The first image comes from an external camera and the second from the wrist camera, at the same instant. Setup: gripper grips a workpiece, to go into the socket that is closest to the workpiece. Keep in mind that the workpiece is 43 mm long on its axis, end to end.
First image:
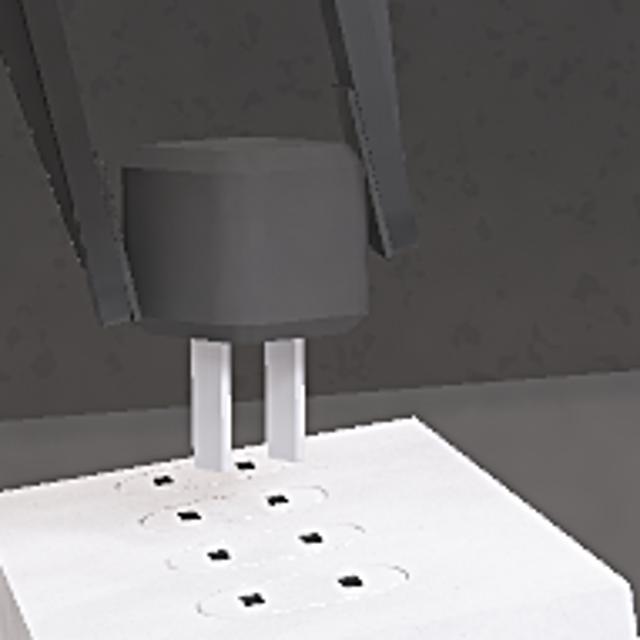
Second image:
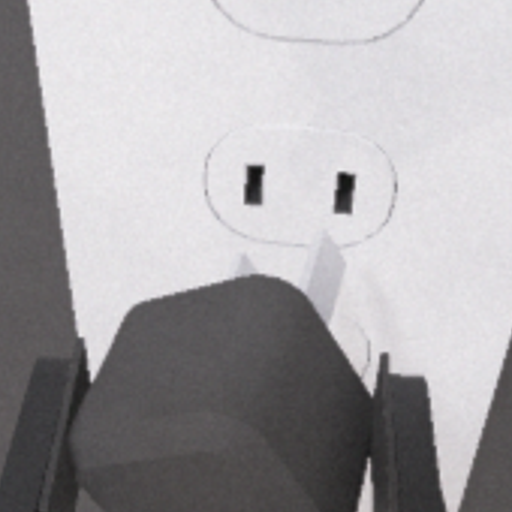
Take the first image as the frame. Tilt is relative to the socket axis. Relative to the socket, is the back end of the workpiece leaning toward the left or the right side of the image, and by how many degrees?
Toward the right side, 8 degrees
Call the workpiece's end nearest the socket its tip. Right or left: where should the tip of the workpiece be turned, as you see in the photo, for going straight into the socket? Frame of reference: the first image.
right
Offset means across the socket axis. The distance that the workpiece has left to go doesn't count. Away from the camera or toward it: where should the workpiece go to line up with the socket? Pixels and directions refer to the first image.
Toward it
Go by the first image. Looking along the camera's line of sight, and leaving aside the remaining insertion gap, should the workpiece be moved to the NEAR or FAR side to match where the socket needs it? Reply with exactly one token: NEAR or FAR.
NEAR
